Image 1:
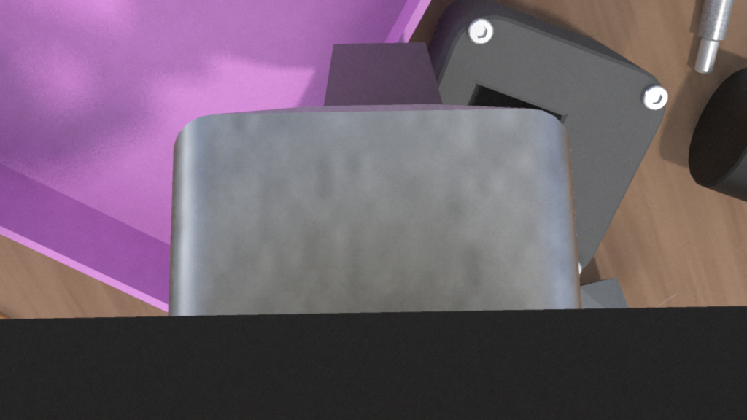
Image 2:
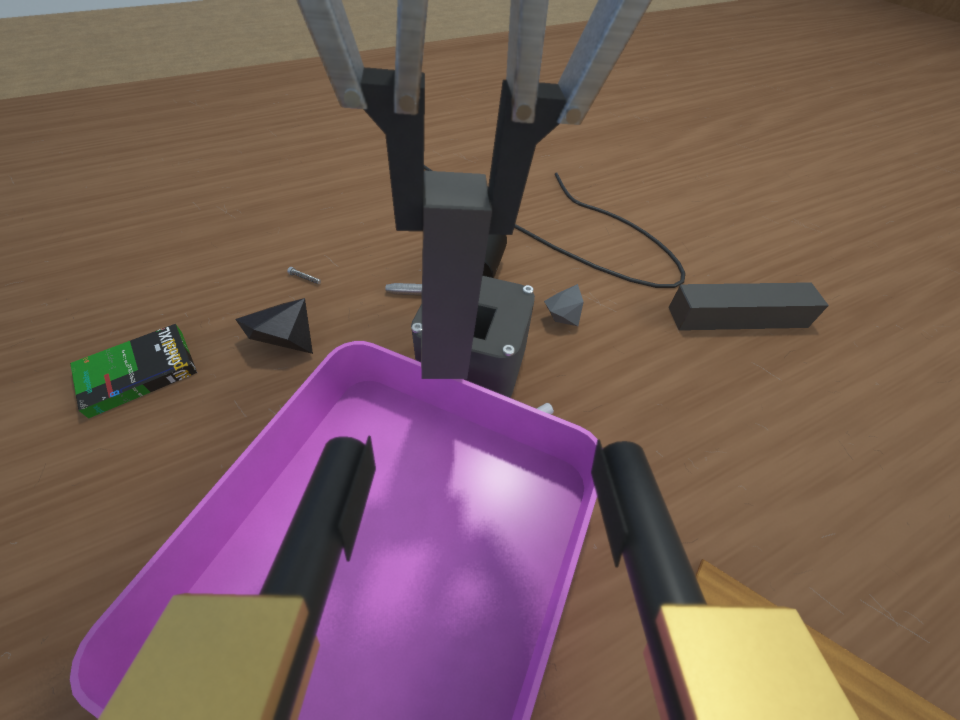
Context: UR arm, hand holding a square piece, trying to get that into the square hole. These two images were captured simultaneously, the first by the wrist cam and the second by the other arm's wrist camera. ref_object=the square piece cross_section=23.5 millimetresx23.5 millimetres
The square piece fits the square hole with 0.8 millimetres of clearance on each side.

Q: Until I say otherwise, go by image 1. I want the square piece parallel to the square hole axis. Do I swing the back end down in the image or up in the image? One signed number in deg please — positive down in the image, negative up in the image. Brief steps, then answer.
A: Tip at (379,86)
10 mm back along its center line: (380,98)
If it were straight, that would be at (380,95)
The difference has a component of 2.9 px down in the image
At about 3.92 px/mm, that's 2.9 / 3.92 = 0.7 mm
Its back end leans asin(0.7 / 10) = 4° that way, so its tip points up in the image
So: -4

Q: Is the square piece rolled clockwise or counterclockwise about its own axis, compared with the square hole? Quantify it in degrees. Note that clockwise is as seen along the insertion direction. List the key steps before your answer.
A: Across its tip, its midline runs from (337,87) to (421,86)
Matched to the square hole, that would run from (340,72) to (418,100)
So it's rolled about 21° counterclockwise
So: Counterclockwise, 21°

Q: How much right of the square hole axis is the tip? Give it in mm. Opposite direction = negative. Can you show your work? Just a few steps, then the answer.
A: Tip at (379,86), square hole at (501,143)
Gap along the axis ≈ 2.4 mm
Pushed straight in, it lands at (379,85)
Its miss has a component of 123.5 px left
Scale that way ≈ 3.72 px/mm
Offset = 123.5 / 3.72 = 33.2 mm
So: -33.2

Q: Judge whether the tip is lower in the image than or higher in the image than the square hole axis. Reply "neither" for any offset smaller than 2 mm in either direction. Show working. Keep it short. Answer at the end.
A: Tip at (379,86), square hole at (501,143)
Gap along the axis ≈ 2.4 mm
Pushed straight in, it lands at (379,85)
Its miss has a component of 57.9 px up in the image
Scale that way ≈ 3.64 px/mm
Offset = 57.9 / 3.64 = 15.9 mm
So: Higher
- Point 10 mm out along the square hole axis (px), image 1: (507,153)
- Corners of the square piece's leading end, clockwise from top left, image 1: (336,46), (422,44), (421,126), (339,127)
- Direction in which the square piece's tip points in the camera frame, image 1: [-0.01, -0.42, 0.91]
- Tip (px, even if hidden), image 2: (443,361)
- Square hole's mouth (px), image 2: (469,318)
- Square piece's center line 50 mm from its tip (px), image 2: (448,292)
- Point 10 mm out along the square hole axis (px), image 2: (470,306)
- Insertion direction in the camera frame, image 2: [-0.03, 0.62, 0.78]
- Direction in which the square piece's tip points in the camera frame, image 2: [-0.11, 0.63, 0.77]
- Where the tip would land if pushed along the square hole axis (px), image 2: (443,364)
